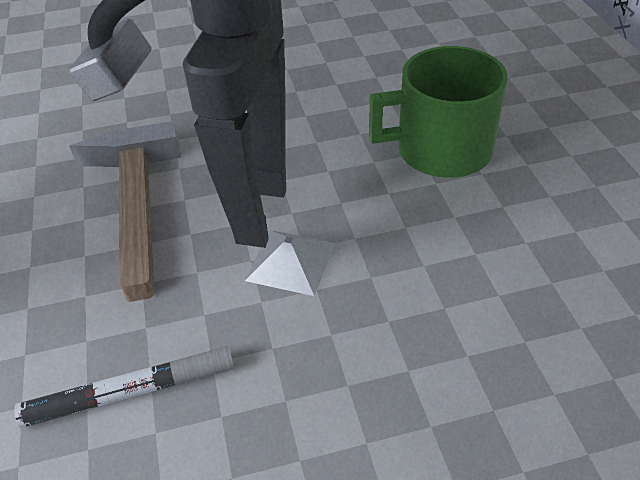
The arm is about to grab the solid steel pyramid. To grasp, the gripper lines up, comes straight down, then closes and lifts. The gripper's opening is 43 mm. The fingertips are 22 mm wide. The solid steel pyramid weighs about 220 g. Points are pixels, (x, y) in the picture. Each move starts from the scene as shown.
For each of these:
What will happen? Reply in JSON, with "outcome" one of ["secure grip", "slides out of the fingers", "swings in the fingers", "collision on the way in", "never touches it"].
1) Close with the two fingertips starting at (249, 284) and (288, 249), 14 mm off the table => {"outcome": "collision on the way in"}
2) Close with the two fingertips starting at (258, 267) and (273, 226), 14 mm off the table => {"outcome": "slides out of the fingers"}
